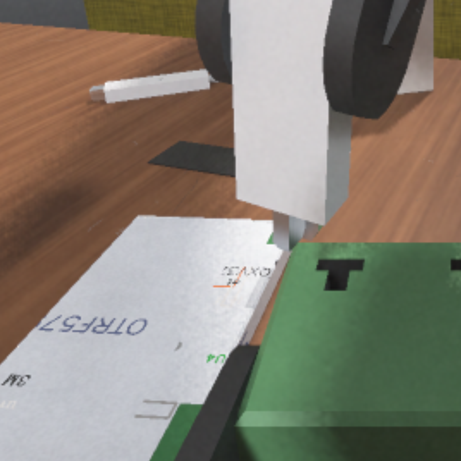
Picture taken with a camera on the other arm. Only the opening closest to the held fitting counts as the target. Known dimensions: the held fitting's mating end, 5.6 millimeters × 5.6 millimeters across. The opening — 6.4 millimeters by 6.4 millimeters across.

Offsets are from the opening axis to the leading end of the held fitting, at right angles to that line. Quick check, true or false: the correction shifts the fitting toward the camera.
False
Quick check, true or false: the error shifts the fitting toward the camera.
True
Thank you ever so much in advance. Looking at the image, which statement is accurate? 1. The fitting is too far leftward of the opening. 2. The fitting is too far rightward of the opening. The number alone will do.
1
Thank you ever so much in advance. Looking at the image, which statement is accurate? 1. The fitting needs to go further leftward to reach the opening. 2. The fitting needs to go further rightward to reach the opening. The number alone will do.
2
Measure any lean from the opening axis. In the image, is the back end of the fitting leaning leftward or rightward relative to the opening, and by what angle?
Rightward, 5.1°
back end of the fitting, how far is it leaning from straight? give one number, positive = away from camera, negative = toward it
-3.3°
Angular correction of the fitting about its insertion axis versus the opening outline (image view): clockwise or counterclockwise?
counterclockwise
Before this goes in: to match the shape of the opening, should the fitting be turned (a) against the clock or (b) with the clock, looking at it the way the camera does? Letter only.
a
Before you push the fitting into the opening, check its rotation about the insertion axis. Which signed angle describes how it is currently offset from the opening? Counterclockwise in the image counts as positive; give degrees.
-18.6°
